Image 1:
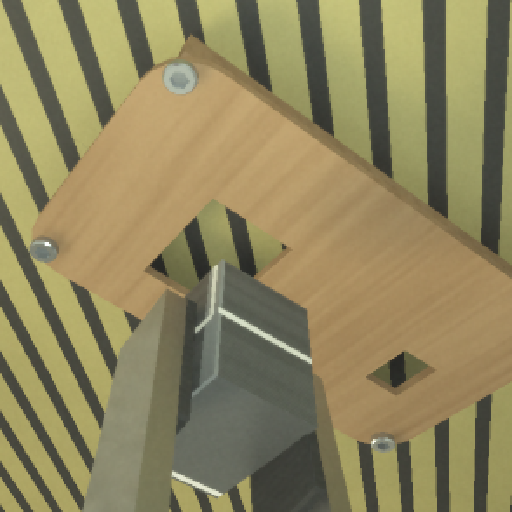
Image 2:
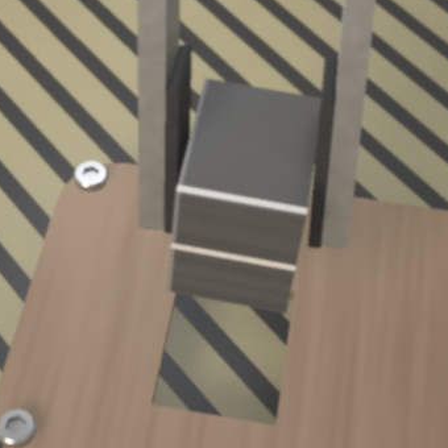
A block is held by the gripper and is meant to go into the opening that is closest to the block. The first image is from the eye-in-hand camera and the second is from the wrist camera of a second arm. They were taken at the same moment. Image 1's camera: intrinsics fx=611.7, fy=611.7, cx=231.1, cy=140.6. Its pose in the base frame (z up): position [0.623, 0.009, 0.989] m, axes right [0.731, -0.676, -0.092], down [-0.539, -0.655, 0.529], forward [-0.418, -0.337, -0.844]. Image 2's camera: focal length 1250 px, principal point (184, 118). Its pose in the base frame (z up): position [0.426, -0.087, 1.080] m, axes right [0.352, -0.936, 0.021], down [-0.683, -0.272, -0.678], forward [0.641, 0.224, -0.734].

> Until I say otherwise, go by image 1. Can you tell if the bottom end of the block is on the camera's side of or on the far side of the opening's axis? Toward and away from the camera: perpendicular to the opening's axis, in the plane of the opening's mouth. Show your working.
Image 1: leading end at (223, 323), opening at (215, 260)
Image 2: leading end at (238, 241), opening at (225, 346)
Let g be the gap along the axis, d the offset away from image 1's camera, and s the offset to the right in image 1
s ≈ 3.4 mm
In image 1 it looks 11.6 mm out along the axis: 0.69 g + 0.72 d - 0.01 s = 11.6
In image 2 it looks 17.8 mm out along the axis: 0.54 g - 0.76 d + 0.36 s = 17.8
Solving: g = 22.8 mm, d = -5.6 mm
Answer: camera's side
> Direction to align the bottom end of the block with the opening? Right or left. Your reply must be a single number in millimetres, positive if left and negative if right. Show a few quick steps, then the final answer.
Leading end at (223, 323), opening at (215, 260)
Gap along the axis ≈ 22.8 mm
Pushed straight in, it lands at (233, 244)
Its miss has a component of 15.1 px right
Scale that way ≈ 4.39 px/mm
Offset = 15.1 / 4.39 = 3.4 mm
Answer: 3.4
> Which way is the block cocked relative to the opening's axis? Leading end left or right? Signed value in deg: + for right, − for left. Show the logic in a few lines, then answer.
Leading end at (223, 323)
20 mm back along its center line: (217, 416)
If it were straight, that would be at (210, 417)
The difference has a component of 6.6 px right
At about 6.02 px/mm, that's 6.6 / 6.02 = 1.1 mm
Its tail end leans asin(1.1 / 20) = 3° that way, so its leading end points left
Answer: -3
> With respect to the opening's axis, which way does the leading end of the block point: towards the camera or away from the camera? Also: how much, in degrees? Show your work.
If it were straight, the block would be seen about 49° from end-on
It's seen about 48° from end-on
Its tail end leans 49 - 48 = 1° towards the camera, so its leading end points away from the camera
Answer: away, 1 degree
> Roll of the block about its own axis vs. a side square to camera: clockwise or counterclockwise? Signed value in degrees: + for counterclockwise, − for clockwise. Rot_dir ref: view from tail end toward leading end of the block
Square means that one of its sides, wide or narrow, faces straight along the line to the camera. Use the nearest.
-34
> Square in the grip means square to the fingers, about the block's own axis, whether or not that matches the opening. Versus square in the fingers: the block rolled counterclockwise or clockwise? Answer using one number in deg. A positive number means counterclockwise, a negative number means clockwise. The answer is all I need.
-3
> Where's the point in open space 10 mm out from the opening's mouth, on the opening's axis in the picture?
(210, 292)
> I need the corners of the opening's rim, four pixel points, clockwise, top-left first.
(212, 198), (292, 249), (218, 314), (143, 271)
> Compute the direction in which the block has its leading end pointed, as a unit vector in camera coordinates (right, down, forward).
[0.03, -0.52, 0.85]
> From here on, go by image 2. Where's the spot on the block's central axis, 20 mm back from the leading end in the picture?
(250, 162)
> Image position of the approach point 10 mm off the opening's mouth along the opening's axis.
(228, 315)
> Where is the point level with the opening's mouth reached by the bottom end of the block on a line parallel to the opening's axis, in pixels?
(231, 316)
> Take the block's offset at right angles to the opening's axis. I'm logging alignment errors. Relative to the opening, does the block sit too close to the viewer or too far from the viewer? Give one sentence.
It sits too far from the viewer.
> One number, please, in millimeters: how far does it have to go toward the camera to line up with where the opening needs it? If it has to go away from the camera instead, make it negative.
+6.6 mm
